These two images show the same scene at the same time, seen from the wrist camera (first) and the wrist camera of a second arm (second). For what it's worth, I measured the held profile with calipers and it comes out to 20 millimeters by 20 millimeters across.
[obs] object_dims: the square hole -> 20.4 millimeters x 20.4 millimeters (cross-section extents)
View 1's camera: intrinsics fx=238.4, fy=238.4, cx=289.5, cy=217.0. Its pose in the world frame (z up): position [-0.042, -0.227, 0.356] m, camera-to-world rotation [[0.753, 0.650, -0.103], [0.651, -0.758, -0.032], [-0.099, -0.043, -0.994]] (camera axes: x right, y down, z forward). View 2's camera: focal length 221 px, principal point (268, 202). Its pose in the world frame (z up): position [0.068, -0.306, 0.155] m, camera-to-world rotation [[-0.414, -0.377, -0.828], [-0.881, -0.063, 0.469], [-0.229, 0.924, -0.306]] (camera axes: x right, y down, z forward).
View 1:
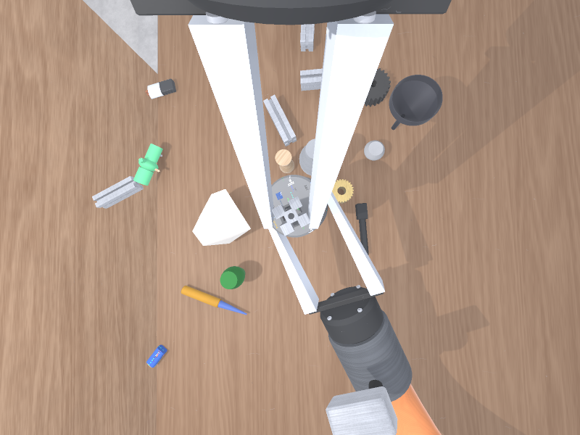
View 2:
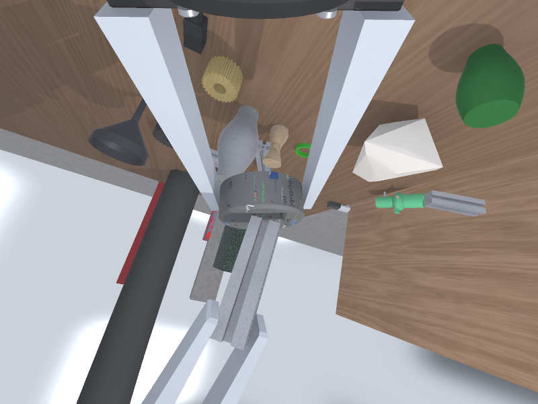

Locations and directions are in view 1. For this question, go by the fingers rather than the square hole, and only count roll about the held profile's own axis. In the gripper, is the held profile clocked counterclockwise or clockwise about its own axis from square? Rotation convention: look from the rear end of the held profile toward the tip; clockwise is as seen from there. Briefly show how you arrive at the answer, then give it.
Across its tip, its midline runs from (282, 219) to (300, 210)
Square in the fingers, that would run from (281, 214) to (301, 214)
So it's rolled about 27° counterclockwise
So: Counterclockwise
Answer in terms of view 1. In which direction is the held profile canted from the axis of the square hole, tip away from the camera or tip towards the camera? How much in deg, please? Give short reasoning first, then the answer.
If it were straight, the held profile would be seen about 19° from end-on
It's seen about 1° from end-on
Its rear end leans 19 - 1 = 18° towards the camera, so its tip points away from the camera
So: Away, 18°
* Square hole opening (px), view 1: (291, 215)
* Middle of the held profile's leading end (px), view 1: (291, 214)
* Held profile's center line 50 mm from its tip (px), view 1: (291, 215)
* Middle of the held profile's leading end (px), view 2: (266, 223)
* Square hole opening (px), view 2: (268, 218)
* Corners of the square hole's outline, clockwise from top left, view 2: (253, 214), (284, 213), (281, 221), (254, 222)
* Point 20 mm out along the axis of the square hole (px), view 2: (269, 246)
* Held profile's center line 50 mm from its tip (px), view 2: (243, 297)
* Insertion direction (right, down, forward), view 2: [-0.03, -0.94, 0.34]
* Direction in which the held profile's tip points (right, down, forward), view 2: [0.28, -0.87, 0.40]
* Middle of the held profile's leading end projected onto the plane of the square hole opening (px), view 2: (266, 218)
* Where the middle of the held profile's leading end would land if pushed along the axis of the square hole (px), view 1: (292, 214)
